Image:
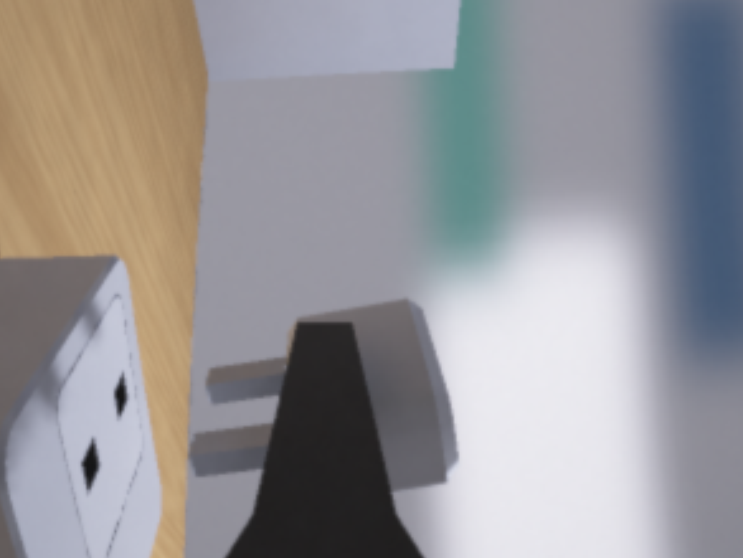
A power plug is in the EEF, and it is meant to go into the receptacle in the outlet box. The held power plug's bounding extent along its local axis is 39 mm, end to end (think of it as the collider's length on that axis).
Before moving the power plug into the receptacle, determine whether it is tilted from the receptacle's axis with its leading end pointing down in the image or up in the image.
Down
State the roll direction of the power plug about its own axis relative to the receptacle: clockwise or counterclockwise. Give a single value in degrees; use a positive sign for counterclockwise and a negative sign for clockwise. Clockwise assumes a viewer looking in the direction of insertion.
0
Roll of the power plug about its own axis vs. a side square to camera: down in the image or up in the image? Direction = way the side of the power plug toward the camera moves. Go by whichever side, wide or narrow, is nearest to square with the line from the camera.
Down
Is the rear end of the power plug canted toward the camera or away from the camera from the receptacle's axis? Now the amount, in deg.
Toward, 3 degrees
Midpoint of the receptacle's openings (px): [107, 428]
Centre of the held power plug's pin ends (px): [201, 418]
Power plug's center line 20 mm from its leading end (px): [323, 400]
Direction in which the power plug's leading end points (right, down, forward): [-0.98, 0.18, 0.02]
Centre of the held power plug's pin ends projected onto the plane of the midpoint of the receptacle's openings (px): [109, 419]
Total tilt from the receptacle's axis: 7 degrees
